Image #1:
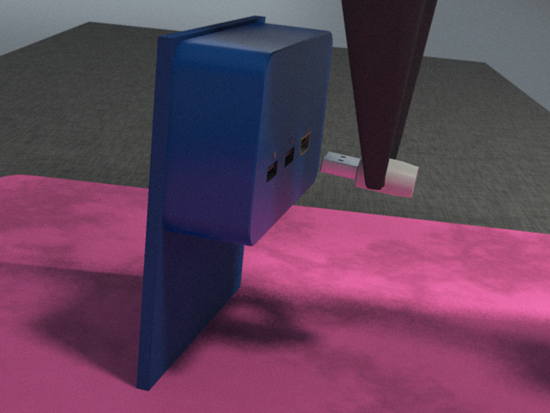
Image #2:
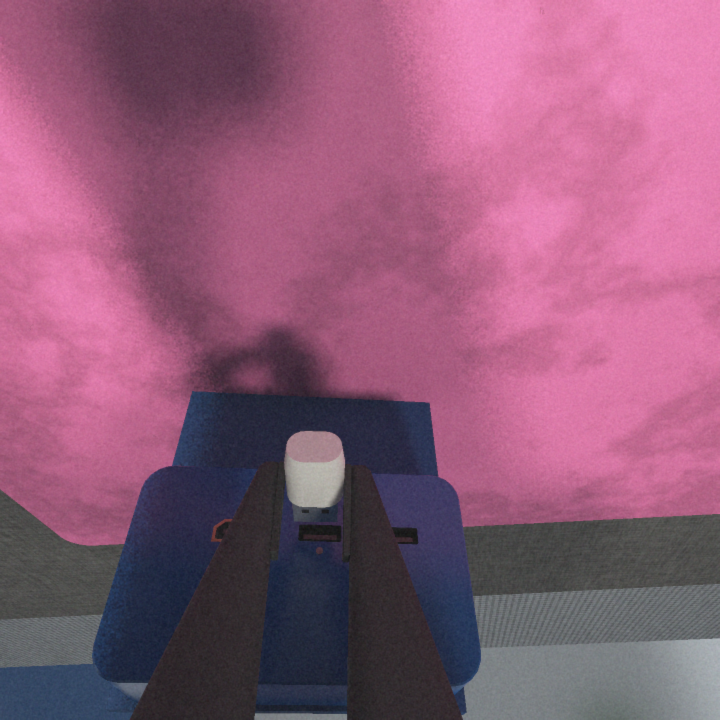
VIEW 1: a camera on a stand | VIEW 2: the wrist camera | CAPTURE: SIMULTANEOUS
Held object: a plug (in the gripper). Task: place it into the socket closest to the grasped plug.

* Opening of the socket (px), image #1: (289, 156)
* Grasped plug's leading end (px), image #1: (324, 161)
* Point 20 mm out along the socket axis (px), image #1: (348, 165)
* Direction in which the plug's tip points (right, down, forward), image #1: [-0.96, -0.23, 0.16]
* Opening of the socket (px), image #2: (320, 533)
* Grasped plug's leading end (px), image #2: (315, 514)
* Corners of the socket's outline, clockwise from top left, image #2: (299, 524), (341, 525), (341, 542), (298, 540)
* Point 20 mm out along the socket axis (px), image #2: (322, 501)
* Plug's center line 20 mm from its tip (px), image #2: (314, 473)
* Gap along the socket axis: 12 mm
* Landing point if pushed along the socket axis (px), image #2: (315, 532)
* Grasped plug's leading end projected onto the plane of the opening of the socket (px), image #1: (290, 156)

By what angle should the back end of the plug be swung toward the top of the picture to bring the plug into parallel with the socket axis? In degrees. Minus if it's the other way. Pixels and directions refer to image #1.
4

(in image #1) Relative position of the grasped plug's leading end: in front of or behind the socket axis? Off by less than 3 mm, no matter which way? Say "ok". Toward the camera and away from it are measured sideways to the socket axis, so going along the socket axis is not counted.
ok

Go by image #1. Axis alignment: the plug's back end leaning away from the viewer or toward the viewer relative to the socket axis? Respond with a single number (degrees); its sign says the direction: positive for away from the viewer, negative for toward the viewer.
3

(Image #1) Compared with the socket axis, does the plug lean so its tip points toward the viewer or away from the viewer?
Toward

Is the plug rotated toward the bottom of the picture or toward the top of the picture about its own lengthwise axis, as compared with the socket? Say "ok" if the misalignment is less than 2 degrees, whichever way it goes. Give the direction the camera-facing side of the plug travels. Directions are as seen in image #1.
ok

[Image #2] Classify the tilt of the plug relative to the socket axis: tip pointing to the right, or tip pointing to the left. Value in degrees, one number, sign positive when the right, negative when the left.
2

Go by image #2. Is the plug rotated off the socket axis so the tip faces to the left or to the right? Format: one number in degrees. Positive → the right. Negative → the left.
2
